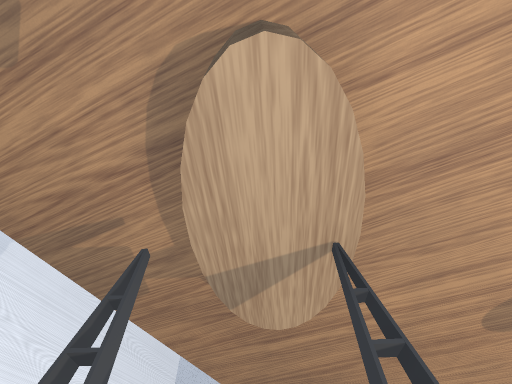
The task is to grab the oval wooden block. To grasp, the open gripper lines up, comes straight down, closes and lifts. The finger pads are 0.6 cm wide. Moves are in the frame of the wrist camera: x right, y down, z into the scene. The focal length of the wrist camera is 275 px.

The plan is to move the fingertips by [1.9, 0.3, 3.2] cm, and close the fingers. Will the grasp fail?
No

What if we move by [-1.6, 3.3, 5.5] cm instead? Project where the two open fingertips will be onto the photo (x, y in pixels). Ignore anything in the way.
[156, 281] and [289, 277]

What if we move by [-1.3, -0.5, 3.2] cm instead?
[149, 233] and [299, 228]

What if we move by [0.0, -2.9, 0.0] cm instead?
[149, 198] and [332, 192]

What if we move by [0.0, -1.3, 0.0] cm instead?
[148, 228] and [331, 222]

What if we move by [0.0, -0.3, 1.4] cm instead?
[158, 241] and [325, 235]

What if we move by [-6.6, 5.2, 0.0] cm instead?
[23, 350] and [206, 345]

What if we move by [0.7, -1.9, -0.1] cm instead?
[161, 217] and [346, 211]
